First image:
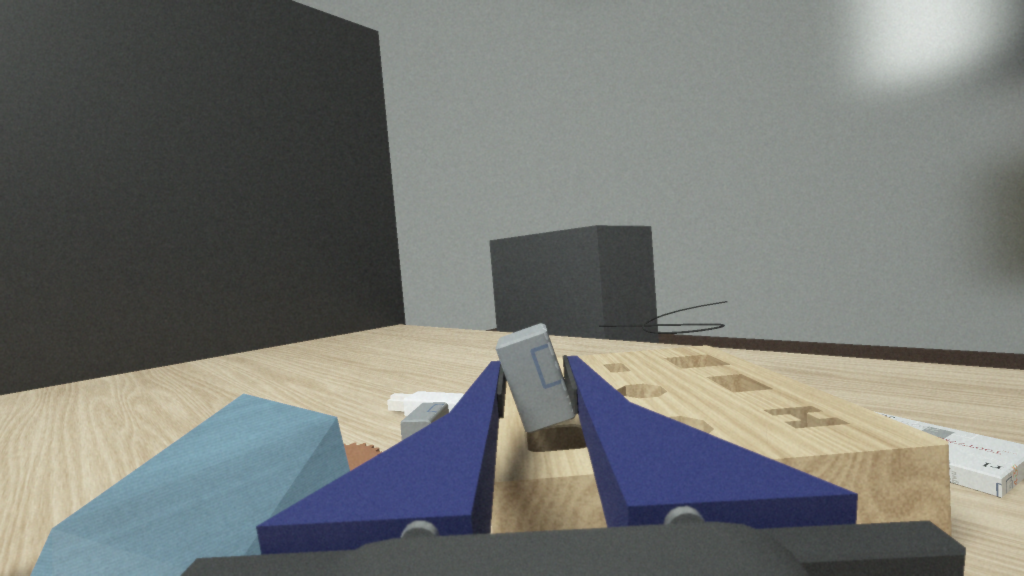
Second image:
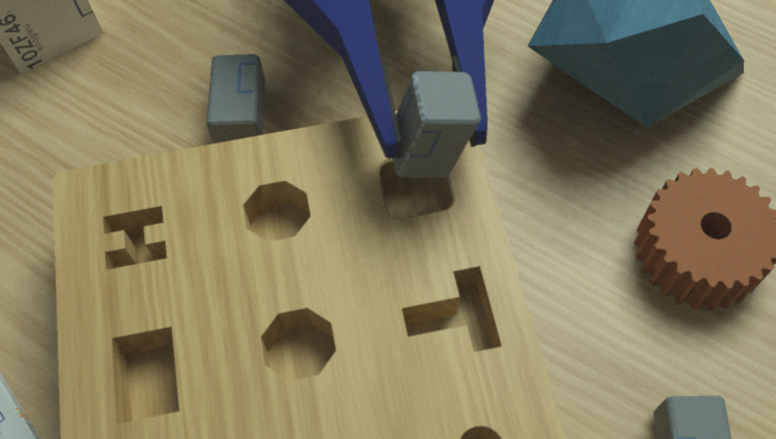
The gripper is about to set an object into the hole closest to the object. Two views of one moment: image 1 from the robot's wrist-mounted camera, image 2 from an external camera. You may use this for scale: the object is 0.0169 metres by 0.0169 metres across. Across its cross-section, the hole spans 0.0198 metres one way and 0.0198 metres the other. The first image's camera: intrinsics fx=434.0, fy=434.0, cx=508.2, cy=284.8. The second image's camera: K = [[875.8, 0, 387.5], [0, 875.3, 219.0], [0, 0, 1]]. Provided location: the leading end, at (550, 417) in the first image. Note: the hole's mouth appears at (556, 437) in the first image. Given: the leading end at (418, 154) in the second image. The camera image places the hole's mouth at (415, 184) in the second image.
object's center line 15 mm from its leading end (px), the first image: (534, 374)
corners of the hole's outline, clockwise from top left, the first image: (525, 428), (580, 423), (591, 447), (528, 452)
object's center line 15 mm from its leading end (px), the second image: (432, 125)
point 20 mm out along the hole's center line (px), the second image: (416, 149)
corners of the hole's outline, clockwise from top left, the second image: (377, 162), (440, 150), (455, 207), (389, 219)
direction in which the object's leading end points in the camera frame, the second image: [-0.23, 0.47, 0.85]
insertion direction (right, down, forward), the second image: [0.02, 0.45, 0.89]
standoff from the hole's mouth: 8.7 mm
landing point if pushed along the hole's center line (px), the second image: (418, 169)
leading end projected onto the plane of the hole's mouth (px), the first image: (552, 443)
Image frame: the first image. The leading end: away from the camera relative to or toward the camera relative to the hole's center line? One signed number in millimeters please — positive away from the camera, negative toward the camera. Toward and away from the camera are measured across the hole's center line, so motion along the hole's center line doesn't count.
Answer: -5.2
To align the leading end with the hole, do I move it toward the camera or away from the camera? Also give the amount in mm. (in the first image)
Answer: away, 5.2 mm
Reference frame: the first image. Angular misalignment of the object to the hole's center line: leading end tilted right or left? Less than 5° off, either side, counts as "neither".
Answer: right
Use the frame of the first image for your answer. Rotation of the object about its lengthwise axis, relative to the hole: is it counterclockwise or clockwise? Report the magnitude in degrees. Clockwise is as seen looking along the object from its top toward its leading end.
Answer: clockwise, 3°
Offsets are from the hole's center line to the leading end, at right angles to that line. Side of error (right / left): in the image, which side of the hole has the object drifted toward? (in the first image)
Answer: Left
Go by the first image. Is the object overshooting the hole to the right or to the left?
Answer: left
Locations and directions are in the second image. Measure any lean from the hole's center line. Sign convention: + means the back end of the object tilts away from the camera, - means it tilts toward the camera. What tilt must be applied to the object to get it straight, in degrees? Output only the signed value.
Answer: -3
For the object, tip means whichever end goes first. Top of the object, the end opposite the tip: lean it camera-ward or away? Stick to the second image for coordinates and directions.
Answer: Camera-ward
